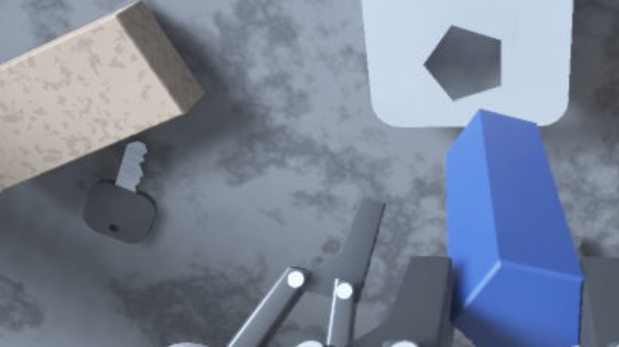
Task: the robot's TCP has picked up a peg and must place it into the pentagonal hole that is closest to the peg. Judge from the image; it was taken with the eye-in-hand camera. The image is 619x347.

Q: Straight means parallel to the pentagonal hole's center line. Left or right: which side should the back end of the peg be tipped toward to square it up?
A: Left
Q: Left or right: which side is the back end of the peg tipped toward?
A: Right
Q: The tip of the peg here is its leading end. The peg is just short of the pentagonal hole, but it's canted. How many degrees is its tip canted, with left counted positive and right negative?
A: +3.7°
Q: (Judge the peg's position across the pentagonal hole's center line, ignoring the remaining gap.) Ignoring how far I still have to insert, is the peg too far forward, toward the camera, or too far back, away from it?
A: It's too far back.
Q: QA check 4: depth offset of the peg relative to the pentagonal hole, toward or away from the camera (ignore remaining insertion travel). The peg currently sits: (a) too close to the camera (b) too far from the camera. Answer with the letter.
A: b
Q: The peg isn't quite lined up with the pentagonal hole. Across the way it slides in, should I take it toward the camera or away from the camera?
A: toward
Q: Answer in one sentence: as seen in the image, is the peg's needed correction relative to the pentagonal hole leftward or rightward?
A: Its needed correction is leftward.
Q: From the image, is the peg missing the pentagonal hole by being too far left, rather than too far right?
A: No
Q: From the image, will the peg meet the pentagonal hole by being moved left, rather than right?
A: Yes
